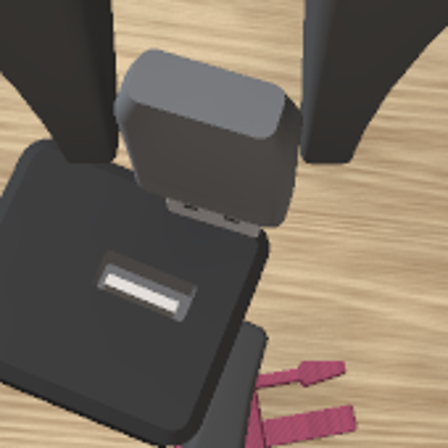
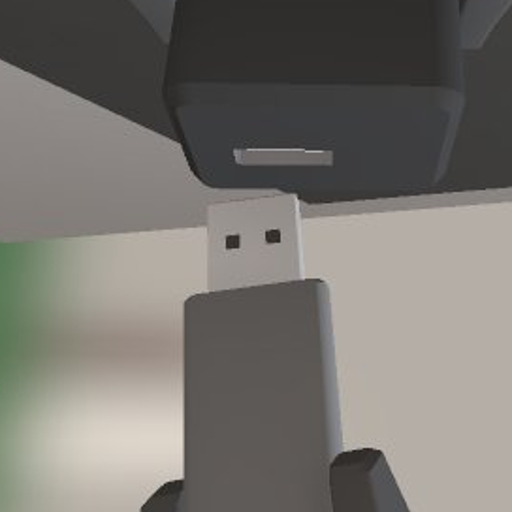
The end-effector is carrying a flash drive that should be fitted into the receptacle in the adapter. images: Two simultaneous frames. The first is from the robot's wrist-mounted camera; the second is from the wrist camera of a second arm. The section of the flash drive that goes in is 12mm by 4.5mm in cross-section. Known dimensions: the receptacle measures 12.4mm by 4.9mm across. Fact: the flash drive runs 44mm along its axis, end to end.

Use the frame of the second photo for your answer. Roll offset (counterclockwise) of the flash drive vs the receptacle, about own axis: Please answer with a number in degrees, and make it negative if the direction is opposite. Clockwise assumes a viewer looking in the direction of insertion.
4
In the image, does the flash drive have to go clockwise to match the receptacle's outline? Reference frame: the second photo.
Yes.
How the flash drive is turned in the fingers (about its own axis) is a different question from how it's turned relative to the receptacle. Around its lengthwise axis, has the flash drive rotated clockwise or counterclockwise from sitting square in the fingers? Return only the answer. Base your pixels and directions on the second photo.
clockwise
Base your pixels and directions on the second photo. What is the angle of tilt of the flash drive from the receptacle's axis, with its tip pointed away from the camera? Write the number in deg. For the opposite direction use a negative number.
0
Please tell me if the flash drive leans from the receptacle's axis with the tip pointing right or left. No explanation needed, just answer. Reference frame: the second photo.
left
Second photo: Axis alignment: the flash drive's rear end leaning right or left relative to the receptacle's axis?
right
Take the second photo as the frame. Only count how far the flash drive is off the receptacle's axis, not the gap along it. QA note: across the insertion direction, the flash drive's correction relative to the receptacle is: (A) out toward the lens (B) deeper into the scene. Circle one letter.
A
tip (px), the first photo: (218, 208)
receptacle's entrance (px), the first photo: (144, 285)
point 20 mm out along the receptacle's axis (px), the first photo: (149, 261)
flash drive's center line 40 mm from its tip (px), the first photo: (207, 105)
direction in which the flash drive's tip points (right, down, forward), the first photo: [-0.04, 0.35, 0.93]
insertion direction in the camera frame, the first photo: [-0.14, 0.30, 0.94]
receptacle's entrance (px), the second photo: (284, 157)
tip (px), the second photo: (253, 202)
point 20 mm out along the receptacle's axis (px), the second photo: (273, 322)
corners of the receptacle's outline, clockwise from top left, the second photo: (232, 149), (333, 150), (333, 165), (236, 164)
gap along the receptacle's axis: 1.6 mm
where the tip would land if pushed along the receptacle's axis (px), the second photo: (254, 191)
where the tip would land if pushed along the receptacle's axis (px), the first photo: (217, 210)
